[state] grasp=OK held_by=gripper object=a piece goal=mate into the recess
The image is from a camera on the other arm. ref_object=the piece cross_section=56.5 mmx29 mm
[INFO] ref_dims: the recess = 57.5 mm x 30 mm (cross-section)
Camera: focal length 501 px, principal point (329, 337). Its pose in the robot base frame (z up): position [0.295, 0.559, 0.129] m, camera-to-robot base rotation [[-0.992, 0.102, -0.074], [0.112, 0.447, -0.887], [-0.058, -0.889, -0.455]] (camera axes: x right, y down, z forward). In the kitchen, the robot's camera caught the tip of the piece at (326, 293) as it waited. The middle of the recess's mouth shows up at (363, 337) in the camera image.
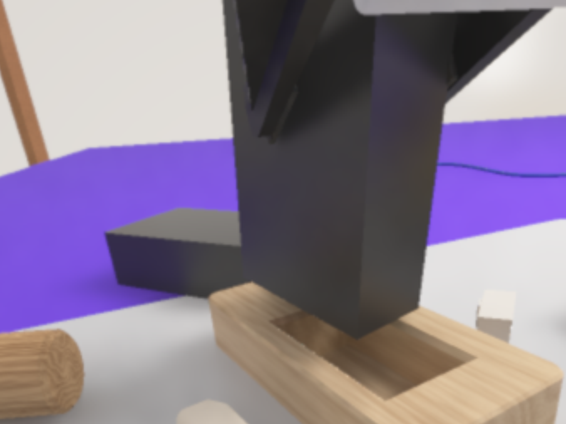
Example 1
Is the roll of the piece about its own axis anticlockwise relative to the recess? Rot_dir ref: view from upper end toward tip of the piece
yes
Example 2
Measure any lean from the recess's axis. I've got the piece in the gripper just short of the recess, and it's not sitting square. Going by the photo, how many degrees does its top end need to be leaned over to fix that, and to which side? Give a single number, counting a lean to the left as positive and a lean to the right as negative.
4.5°
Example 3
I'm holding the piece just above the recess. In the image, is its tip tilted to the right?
No
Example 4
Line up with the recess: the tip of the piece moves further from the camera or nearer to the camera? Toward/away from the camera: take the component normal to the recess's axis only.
nearer
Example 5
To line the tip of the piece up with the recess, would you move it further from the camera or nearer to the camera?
nearer
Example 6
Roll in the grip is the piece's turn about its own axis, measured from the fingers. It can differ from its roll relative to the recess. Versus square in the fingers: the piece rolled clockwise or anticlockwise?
anticlockwise
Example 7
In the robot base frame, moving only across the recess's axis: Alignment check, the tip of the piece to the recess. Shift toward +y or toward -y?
+y
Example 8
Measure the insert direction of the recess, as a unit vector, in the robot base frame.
[0.00, 0.00, -1.00]
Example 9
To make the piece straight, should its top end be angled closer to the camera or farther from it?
It should be angled farther from the camera.
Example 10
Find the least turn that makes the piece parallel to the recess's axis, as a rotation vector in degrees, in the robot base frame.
[5, 4, 0]
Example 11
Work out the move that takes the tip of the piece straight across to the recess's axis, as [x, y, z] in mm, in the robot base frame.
[-8.5, 22.5, 0.0]
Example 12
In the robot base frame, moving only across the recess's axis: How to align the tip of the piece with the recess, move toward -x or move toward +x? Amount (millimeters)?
9 mm -x
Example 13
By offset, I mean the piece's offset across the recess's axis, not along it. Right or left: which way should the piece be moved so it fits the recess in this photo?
right
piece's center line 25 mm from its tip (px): (328, 222)
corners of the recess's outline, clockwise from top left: (275, 321), (347, 298), (468, 357), (385, 395)
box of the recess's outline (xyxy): [275, 298, 468, 395]
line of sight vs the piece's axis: 63.2 deg
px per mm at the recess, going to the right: 3.2
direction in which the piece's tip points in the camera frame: [-0.02, 0.85, 0.53]
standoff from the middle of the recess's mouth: 7 mm
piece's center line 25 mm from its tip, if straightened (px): (321, 221)
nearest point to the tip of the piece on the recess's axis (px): (362, 318)
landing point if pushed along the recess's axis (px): (327, 311)
